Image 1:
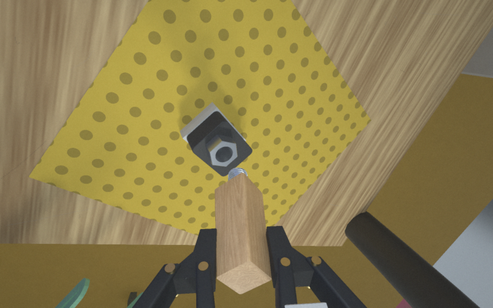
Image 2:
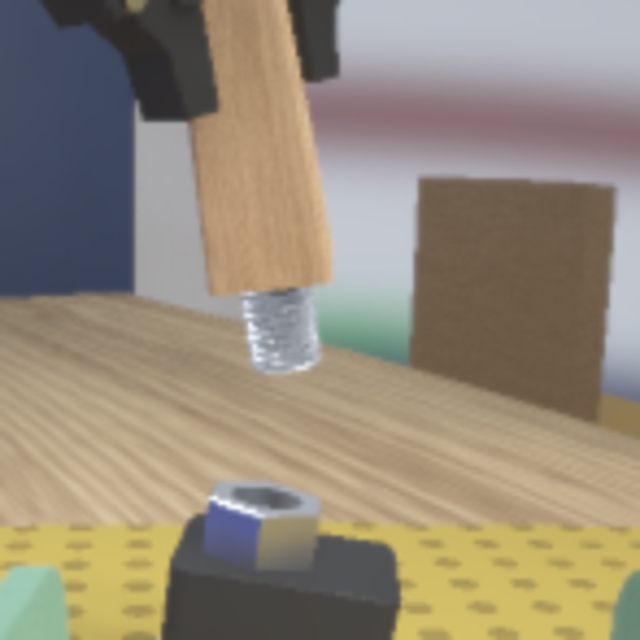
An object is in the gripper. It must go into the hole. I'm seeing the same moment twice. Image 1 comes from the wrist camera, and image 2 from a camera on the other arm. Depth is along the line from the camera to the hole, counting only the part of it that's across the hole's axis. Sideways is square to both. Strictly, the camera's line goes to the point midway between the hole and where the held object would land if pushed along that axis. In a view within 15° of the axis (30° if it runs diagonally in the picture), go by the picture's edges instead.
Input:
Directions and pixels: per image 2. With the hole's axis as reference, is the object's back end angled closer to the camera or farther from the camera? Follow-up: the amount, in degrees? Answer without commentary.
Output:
Closer, 14°
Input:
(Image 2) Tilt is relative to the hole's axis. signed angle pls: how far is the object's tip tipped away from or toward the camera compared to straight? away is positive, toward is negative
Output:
+14°
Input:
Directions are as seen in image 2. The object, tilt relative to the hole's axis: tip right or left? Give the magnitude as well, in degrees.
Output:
Right, 15°
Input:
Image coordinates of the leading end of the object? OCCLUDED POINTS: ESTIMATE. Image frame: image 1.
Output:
(237, 175)
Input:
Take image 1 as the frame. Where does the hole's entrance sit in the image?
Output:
(224, 154)
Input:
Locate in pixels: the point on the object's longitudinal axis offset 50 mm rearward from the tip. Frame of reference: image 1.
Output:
(240, 221)
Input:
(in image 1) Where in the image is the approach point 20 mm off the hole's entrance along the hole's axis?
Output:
(232, 166)
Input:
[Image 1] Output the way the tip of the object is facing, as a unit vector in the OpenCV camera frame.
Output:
[-0.07, -0.51, 0.86]
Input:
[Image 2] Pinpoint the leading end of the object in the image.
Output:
(286, 362)
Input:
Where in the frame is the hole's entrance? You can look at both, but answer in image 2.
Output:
(266, 497)
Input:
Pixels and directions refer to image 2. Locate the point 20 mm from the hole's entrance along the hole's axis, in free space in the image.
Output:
(279, 413)
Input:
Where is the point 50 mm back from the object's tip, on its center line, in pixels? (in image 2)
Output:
(254, 144)
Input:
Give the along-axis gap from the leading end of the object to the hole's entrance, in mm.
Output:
32 mm
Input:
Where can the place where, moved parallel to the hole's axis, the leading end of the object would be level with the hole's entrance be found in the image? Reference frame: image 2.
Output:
(266, 497)
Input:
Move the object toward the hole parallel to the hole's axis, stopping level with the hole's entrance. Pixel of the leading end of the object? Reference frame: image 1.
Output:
(224, 154)
